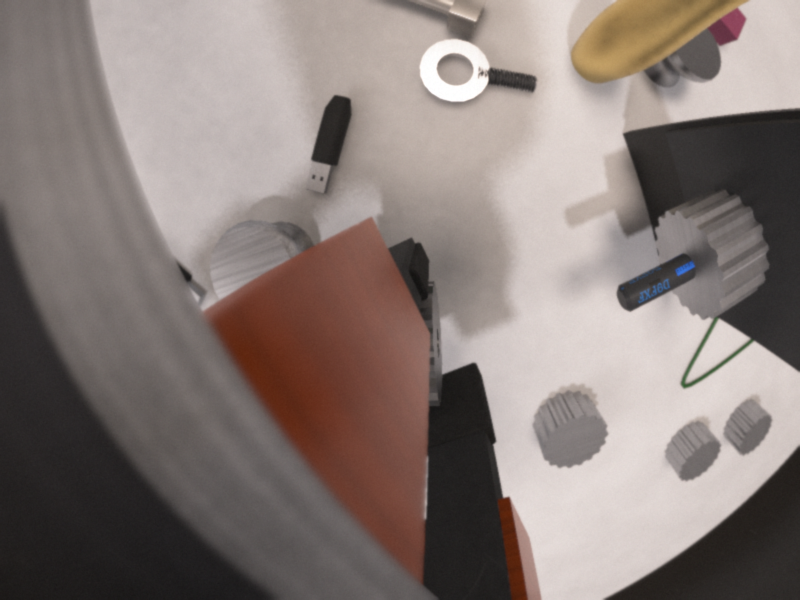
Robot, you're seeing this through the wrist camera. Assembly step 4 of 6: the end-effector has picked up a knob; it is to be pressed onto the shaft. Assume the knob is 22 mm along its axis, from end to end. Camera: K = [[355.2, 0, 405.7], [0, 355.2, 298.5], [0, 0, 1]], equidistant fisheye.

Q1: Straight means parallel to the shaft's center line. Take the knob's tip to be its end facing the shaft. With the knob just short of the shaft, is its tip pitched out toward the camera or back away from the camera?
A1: Back away from the camera
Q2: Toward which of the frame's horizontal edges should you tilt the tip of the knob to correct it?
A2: Toward the top edge
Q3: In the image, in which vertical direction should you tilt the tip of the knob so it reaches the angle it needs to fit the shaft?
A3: Up
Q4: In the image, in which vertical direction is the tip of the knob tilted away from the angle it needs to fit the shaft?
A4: Down
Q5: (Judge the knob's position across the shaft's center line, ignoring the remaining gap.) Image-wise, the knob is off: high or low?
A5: High
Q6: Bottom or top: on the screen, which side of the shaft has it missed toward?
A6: top
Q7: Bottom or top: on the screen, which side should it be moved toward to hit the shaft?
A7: bottom
